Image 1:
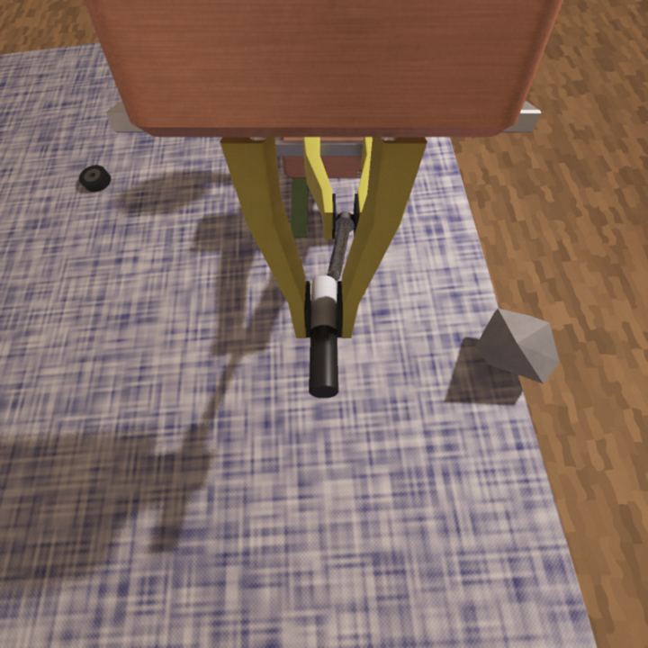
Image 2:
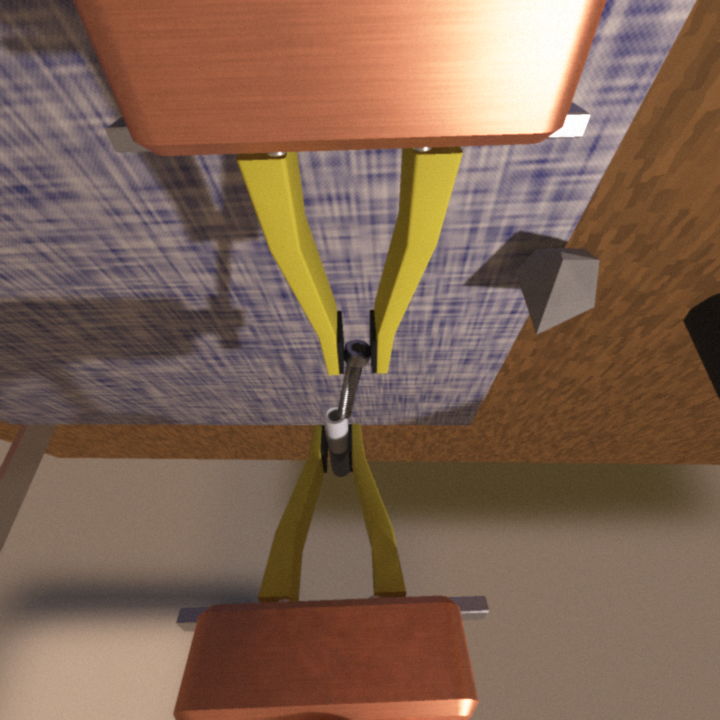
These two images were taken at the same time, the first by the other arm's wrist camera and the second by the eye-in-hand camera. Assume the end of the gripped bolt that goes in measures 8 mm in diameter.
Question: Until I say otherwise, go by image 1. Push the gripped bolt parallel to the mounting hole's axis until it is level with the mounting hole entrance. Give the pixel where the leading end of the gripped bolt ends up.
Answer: (333, 281)
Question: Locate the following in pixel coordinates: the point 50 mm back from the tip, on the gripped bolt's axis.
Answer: (345, 220)
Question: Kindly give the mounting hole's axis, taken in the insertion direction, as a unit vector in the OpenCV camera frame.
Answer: [0.00, 0.82, -0.58]
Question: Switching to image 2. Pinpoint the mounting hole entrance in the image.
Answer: (334, 414)
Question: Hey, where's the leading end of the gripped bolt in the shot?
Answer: (344, 413)
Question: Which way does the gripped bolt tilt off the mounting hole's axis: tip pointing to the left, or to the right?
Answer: left
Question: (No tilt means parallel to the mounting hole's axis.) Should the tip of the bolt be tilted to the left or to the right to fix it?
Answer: The tip should be tilted to the right.
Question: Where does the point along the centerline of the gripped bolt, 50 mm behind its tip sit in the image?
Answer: (357, 350)
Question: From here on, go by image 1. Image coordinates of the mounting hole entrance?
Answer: (323, 283)
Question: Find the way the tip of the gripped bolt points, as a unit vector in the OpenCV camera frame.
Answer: [-0.17, 0.80, -0.57]
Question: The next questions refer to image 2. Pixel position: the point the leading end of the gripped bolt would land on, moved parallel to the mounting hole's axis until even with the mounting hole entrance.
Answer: (344, 416)
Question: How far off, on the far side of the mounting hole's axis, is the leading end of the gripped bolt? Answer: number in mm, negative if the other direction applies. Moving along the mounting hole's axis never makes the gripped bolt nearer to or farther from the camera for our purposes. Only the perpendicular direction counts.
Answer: -2.5
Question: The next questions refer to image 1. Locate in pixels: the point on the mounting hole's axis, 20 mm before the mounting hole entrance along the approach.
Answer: (323, 258)
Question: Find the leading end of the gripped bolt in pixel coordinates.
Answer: (333, 276)
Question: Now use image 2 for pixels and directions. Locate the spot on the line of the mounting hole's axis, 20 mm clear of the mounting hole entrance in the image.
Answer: (332, 392)
